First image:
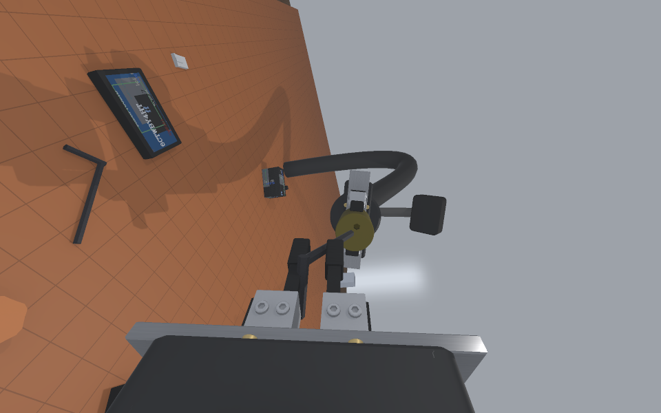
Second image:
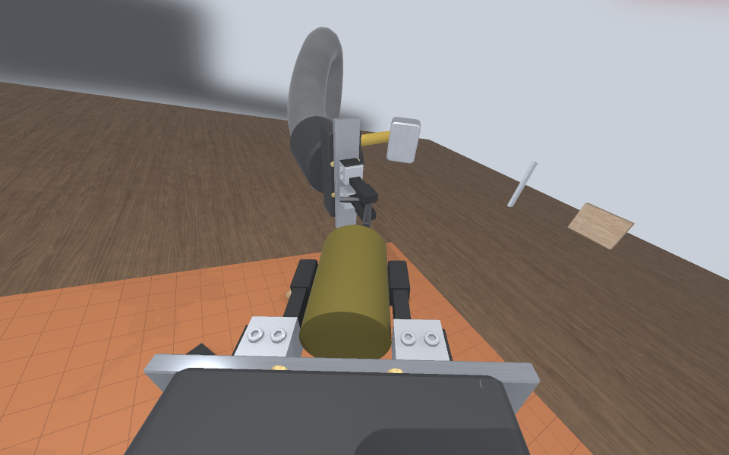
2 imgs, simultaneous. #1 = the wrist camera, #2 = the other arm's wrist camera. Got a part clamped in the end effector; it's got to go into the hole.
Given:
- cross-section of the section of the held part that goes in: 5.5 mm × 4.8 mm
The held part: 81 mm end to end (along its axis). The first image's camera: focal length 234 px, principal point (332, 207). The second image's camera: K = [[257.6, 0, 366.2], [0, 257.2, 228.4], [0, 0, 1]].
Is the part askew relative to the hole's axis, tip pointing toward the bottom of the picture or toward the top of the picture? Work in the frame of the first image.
Down
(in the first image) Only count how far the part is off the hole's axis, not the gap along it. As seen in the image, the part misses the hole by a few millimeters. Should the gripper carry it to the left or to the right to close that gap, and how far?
To the right, 4.4 mm
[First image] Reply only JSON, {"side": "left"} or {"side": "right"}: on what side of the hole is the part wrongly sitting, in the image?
{"side": "left"}
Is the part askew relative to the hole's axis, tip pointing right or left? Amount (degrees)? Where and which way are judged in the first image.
15° right
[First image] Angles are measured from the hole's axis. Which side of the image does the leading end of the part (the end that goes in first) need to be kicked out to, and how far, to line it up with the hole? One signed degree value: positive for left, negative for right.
15°
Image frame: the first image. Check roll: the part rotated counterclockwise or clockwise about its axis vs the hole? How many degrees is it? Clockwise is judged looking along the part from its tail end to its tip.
Can't tell exactly from this view: somewhere between 16° clockwise and 14° counterclockwise. I'd look again from closer, or from another side.
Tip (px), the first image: (350, 233)
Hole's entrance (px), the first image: (356, 226)
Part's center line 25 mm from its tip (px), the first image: (340, 239)
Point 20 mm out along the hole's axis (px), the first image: (356, 231)
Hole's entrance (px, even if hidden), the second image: (364, 248)
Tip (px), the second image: (366, 226)
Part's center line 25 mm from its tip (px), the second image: (367, 215)
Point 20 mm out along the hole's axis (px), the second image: (365, 228)
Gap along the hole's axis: 28.2 mm
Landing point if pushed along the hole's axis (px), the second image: (364, 254)
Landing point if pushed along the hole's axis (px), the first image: (351, 226)
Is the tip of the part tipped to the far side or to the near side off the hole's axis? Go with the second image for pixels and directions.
Near side
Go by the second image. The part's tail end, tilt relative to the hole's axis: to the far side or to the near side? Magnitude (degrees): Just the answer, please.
15° to the far side
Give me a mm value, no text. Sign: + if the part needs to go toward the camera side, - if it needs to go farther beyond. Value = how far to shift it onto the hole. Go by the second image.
4.4
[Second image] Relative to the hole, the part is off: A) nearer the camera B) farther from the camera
B
